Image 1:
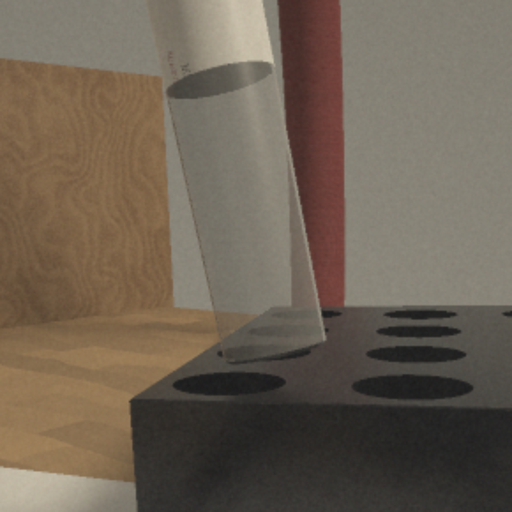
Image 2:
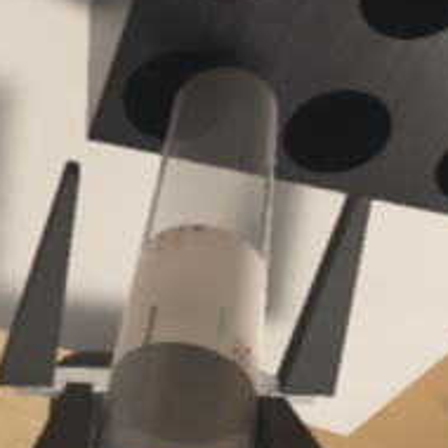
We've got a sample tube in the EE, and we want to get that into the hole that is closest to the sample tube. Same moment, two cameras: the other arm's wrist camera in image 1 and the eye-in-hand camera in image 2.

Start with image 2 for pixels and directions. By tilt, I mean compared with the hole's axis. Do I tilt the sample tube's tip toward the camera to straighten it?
Yes.
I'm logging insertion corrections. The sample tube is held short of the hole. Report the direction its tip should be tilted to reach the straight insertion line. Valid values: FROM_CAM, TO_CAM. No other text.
TO_CAM
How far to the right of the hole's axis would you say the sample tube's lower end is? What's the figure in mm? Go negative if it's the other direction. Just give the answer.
12.7
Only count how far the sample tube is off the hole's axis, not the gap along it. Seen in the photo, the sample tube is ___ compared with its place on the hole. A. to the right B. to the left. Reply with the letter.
A
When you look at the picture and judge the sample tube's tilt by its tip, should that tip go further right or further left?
The tip should go further left.
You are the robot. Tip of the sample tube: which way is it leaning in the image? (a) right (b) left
a
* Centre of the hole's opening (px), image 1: (229, 382)
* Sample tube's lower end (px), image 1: (275, 353)
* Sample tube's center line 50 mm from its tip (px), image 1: (236, 160)
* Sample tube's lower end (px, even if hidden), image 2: (225, 110)
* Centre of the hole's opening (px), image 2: (176, 98)
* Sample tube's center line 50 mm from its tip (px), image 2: (208, 221)
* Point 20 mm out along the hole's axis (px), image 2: (181, 143)
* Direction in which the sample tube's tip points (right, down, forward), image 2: [0.23, -0.61, 0.76]
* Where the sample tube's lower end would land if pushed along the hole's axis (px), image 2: (222, 95)
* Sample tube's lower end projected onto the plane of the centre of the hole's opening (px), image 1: (275, 380)
